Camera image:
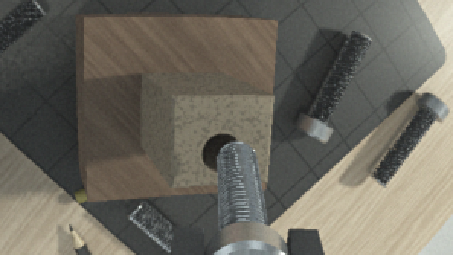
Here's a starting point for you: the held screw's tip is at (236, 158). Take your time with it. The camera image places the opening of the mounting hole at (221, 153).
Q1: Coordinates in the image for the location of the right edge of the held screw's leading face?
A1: (255, 159)
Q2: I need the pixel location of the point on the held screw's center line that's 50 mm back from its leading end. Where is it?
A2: (243, 226)
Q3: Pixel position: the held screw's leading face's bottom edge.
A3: (236, 175)
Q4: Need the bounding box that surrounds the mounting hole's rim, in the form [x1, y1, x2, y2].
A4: [202, 133, 241, 172]
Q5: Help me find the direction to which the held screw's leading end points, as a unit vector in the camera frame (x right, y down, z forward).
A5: [0.00, -0.59, 0.81]
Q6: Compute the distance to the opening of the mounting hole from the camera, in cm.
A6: 23.5 cm
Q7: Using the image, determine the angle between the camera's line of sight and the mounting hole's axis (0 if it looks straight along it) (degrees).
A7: 24°
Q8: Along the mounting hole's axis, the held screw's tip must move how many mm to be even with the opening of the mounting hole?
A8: 12 mm
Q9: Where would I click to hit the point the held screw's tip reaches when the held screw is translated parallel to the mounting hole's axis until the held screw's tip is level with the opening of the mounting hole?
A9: (227, 150)
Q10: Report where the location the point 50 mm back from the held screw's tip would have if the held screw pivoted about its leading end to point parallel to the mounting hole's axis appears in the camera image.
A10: (288, 202)
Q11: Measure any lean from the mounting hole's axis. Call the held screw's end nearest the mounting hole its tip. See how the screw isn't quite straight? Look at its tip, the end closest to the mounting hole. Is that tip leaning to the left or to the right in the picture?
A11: Right
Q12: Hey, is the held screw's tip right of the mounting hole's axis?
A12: yes
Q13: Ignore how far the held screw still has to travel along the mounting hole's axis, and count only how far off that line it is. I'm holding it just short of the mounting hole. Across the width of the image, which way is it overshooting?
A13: To the right.
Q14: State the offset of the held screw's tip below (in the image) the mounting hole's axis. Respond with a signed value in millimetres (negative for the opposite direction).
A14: -1
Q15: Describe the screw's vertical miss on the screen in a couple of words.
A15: Too far up
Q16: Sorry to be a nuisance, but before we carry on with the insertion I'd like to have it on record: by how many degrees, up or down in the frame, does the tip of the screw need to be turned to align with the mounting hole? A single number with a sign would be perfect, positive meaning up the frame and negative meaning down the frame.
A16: -9°
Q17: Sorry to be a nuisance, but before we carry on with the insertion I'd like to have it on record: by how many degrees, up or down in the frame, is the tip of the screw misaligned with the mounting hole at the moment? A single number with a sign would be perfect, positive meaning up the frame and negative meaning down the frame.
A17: +9°
